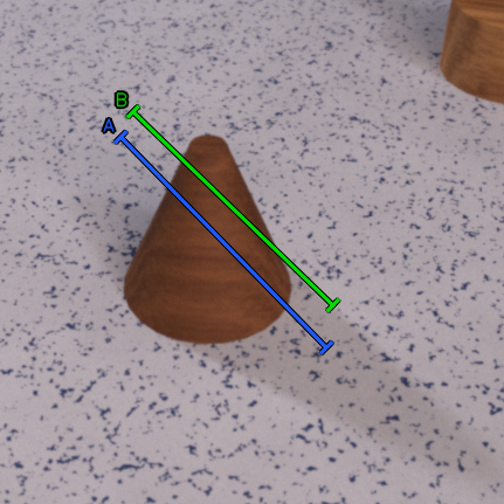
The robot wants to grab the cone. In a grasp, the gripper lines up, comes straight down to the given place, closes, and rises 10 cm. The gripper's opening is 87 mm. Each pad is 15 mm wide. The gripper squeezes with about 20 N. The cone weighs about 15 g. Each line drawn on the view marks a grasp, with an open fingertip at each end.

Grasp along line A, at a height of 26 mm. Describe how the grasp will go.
It's held firmly, and lifts cleanly.
